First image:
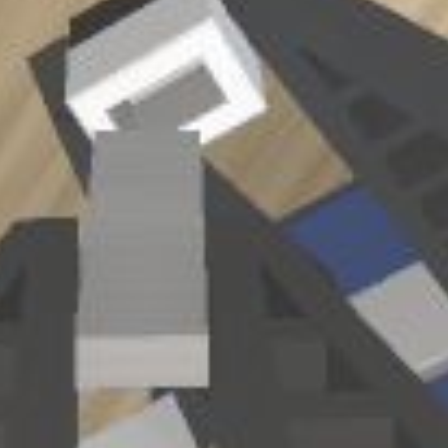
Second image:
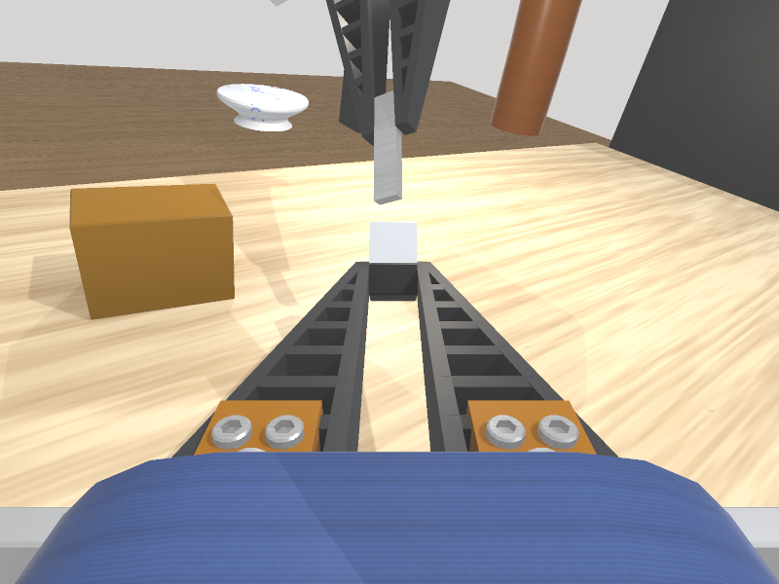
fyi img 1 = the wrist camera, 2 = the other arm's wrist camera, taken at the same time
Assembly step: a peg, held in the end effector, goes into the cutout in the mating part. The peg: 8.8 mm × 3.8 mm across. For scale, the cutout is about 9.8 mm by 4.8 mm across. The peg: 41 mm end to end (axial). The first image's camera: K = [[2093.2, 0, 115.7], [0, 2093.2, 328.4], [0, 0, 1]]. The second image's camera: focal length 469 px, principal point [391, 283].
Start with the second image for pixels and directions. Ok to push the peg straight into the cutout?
No. Tilt the peg's tail end 2° nearer to the camera, pivoting on its leading end. Twist it 30° anticlockwise, as seen from its tail end. Shift the peg 1.7 mm to the right and 0.6 mm nearer to the camera. Then push it straight in.
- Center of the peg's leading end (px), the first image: [147, 151]
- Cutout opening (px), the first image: [166, 106]
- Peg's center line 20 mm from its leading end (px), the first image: [145, 243]
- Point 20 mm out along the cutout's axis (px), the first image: [171, 195]
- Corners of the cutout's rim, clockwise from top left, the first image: [104, 112], [200, 57], [227, 101], [132, 155]
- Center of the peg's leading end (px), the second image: [387, 199]
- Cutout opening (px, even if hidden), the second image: [393, 226]
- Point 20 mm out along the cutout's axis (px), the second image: [392, 170]
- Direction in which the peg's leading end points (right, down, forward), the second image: [0.00, 0.96, -0.28]
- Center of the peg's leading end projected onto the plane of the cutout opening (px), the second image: [387, 227]
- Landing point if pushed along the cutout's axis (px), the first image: [146, 110]
